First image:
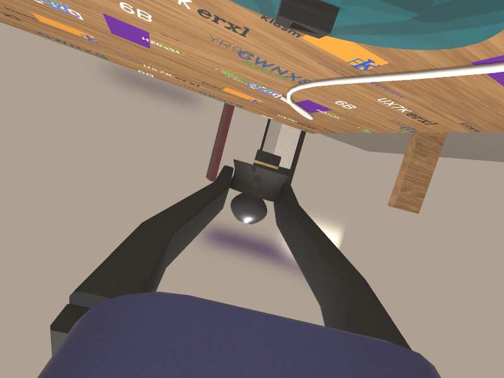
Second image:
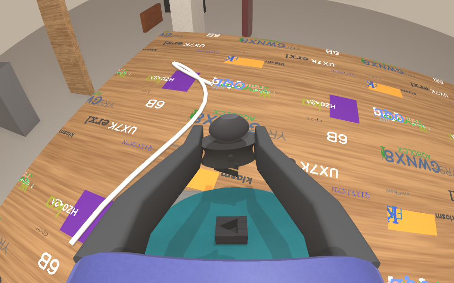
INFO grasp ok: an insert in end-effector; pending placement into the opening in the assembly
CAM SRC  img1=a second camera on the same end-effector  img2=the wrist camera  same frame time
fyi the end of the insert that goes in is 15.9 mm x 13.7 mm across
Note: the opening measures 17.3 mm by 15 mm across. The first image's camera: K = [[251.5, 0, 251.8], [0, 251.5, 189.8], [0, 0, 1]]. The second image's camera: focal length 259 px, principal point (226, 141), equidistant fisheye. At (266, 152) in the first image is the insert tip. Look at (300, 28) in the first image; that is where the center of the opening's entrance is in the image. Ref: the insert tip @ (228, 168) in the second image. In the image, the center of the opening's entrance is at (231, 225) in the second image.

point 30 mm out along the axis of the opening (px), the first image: (281, 90)
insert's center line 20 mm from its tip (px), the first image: (255, 185)
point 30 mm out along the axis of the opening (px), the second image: (231, 197)
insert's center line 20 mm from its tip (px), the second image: (228, 146)
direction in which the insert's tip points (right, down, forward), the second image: [-0.01, 0.71, 0.71]
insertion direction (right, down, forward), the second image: [0.02, 0.88, 0.47]
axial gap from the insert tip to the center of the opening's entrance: 62.6 mm
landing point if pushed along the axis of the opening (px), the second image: (229, 235)
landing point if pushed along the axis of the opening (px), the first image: (306, 25)

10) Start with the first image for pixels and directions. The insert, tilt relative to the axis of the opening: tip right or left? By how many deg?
0°

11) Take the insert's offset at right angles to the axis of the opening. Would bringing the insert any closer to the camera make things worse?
Yes

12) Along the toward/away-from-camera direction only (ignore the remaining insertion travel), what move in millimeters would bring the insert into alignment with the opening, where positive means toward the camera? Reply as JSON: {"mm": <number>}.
{"mm": -9.8}

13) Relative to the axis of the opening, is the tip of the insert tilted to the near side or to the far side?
far side

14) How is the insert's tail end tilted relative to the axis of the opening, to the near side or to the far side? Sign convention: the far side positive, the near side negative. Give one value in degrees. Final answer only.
-17

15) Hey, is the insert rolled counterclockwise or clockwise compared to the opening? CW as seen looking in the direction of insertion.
counterclockwise

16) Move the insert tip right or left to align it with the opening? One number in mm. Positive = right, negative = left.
-2.6
